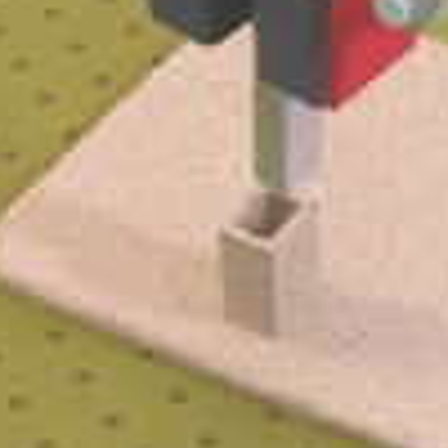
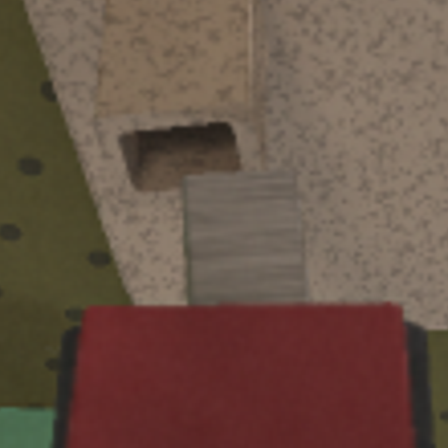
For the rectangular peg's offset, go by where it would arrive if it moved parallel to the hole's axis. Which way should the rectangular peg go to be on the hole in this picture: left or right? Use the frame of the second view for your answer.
left
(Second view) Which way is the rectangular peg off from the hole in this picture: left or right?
right
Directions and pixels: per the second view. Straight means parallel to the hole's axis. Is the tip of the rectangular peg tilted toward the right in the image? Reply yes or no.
no
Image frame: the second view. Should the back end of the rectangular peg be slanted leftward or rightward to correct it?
It should be slanted leftward.
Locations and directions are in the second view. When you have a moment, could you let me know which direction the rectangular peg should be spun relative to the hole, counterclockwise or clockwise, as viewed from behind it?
Counterclockwise
